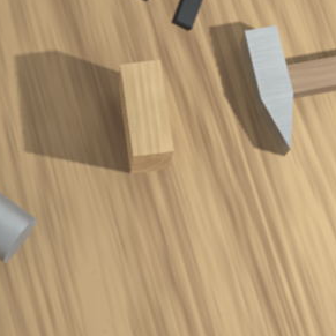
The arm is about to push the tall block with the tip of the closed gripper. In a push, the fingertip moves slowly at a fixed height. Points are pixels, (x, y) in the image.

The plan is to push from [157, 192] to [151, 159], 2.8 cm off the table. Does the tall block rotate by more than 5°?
No.
